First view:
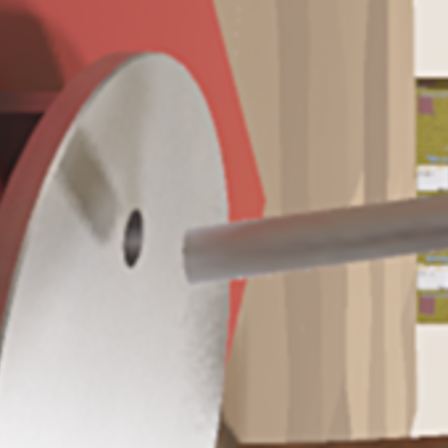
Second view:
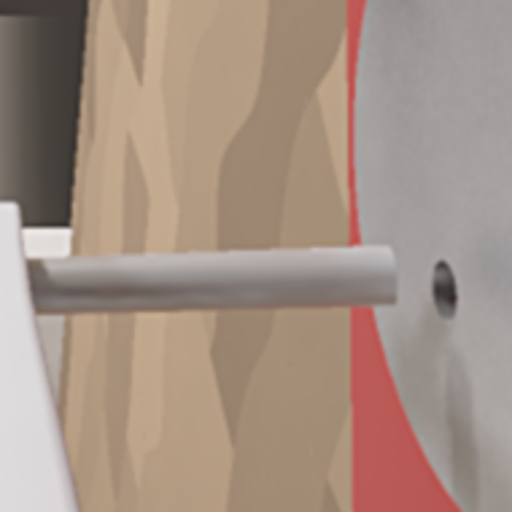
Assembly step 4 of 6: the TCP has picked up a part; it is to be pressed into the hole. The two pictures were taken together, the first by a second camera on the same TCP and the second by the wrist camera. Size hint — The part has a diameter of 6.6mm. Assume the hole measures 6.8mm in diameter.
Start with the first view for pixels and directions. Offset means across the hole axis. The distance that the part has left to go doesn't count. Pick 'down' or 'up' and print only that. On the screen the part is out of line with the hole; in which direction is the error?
down
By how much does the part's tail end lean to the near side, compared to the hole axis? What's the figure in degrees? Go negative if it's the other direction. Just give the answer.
-2
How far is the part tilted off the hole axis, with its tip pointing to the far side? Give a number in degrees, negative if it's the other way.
-2
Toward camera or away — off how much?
1.0 mm away from the camera.
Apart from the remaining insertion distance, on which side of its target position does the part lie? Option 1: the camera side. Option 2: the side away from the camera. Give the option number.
2
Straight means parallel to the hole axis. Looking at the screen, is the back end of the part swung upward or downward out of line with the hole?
upward
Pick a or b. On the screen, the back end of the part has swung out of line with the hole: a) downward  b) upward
b
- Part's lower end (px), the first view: [190, 256]
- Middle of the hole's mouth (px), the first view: [133, 238]
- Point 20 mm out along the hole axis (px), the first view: [303, 241]
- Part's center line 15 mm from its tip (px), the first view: [317, 239]
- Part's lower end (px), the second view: [390, 275]
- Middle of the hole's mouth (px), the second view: [444, 290]
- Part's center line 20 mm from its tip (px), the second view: [210, 281]
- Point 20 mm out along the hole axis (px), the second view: [269, 292]
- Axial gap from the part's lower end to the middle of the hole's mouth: 6.5 mm
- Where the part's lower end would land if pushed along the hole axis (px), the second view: [448, 275]
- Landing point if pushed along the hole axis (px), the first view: [135, 255]
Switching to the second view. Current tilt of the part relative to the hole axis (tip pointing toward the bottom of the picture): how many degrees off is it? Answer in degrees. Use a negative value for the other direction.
-1
